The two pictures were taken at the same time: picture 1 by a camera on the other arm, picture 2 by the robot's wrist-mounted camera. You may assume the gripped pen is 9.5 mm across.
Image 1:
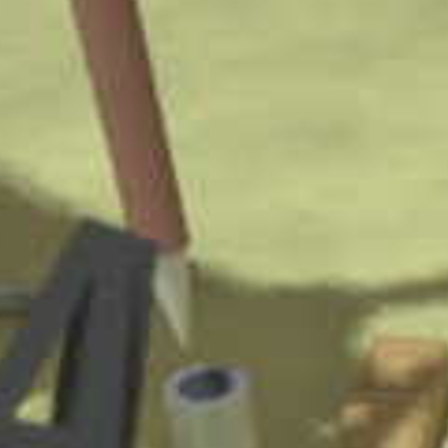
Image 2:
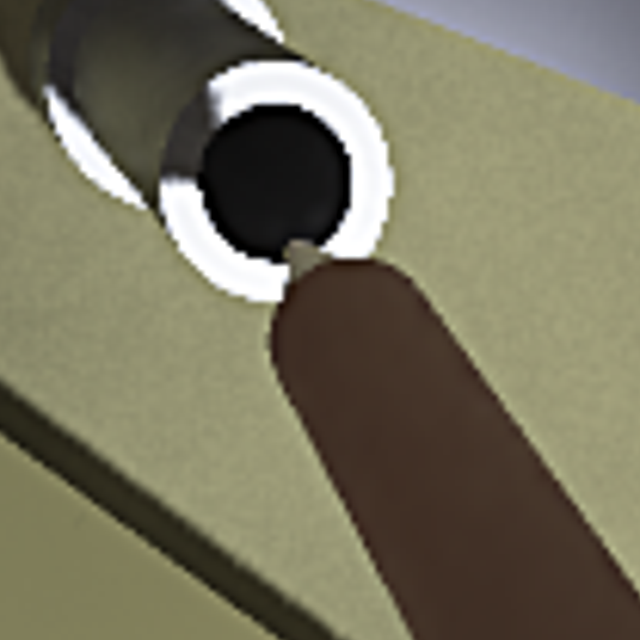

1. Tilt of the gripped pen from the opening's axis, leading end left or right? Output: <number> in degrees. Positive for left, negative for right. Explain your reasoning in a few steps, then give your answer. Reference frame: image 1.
Leading end at (186, 347)
50 mm back along its center line: (117, 59)
If it were straight, that would be at (140, 61)
The difference has a component of 22.3 px left
At about 6.79 px/mm, that's 22.3 / 6.79 = 3.3 mm
Its tail end leans asin(3.3 / 50) = 4° that way, so its leading end points right
So: -4
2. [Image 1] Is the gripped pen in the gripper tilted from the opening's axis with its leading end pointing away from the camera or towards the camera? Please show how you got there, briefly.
Leading end at (186, 347)
50 mm back along its center line: (117, 59)
If it were straight, that would be at (140, 61)
The difference has a component of 4.3 px away from the camera
At about 2.14 px/mm, that's 4.3 / 2.14 = 2.0 mm
Its tail end leans asin(2.0 / 50) = 2° that way, so its leading end points towards the camera
So: towards
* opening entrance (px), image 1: (206, 385)
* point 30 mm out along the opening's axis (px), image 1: (182, 229)
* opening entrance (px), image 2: (276, 183)
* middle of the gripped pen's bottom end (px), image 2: (295, 247)
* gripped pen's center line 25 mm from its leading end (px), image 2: (372, 371)
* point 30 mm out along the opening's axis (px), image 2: (384, 283)
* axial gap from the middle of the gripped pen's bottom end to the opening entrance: 7.7 mm
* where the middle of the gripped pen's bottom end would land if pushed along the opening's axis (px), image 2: (271, 223)
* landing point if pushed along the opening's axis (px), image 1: (192, 385)
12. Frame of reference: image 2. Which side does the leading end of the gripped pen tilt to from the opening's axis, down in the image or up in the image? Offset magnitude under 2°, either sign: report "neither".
up
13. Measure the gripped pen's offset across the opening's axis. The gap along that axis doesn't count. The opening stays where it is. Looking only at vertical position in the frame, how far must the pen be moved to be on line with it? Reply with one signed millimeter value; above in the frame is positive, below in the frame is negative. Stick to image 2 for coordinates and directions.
+2.5 mm
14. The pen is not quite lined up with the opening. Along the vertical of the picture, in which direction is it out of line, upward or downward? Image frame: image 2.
Downward
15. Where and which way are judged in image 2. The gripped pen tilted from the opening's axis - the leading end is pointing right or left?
right
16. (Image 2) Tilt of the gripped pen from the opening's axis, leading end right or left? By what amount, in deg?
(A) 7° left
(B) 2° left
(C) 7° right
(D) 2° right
D
